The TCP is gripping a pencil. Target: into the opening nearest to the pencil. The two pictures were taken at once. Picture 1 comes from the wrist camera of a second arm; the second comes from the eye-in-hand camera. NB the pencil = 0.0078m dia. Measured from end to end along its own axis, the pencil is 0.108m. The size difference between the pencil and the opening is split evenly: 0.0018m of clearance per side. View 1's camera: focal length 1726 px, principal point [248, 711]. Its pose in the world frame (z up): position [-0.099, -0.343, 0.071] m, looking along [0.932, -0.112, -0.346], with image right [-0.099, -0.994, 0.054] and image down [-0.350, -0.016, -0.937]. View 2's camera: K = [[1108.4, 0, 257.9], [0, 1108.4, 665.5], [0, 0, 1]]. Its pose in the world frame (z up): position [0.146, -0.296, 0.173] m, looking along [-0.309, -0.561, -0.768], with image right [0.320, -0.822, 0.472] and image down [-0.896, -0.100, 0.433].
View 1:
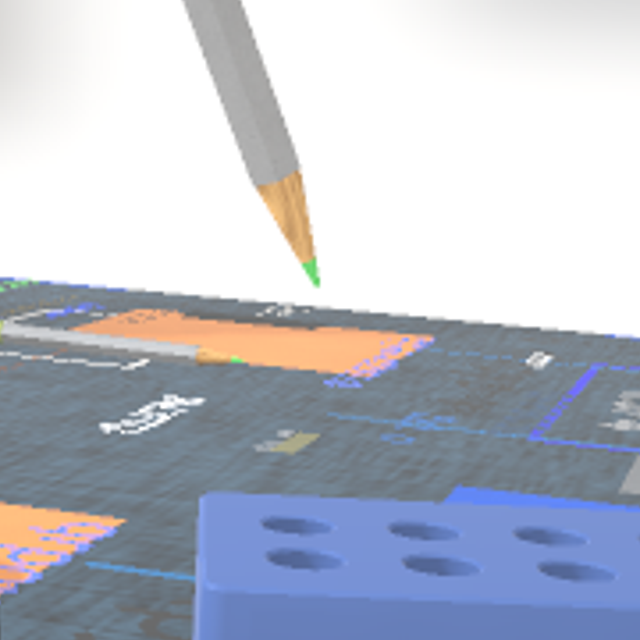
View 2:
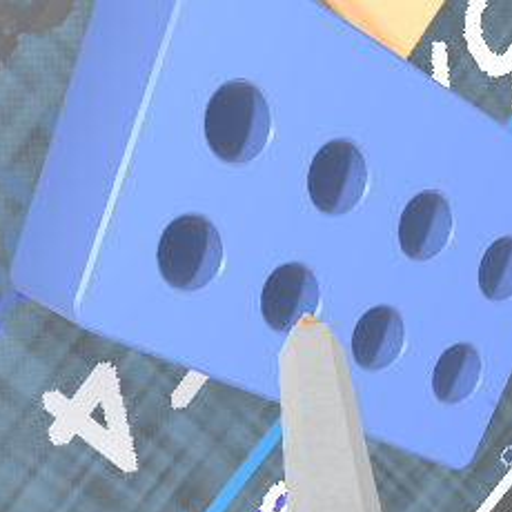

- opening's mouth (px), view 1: [306, 558]
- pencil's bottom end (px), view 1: [317, 286]
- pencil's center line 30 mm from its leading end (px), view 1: [241, 79]
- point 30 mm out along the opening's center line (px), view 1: [319, 354]
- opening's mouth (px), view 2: [192, 254]
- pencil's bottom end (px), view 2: [306, 315]
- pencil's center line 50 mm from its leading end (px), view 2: [325, 454]
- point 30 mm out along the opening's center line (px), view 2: [284, 286]
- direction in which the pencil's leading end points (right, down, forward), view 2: [0.00, -0.53, 0.85]
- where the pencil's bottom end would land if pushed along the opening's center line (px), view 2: [180, 268]
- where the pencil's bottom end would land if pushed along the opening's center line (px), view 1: [299, 562]
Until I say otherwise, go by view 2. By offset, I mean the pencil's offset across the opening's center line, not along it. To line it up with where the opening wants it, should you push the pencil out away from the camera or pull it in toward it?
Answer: Push out
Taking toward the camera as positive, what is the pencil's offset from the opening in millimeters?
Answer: 1.3 mm
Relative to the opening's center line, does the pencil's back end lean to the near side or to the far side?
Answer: near side
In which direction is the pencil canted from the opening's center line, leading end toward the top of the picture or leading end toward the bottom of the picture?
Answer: up
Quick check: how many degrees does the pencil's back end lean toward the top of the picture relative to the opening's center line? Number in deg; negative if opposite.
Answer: -12
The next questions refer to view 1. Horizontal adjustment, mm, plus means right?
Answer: 0.9 mm
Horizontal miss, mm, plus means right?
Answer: -0.9 mm
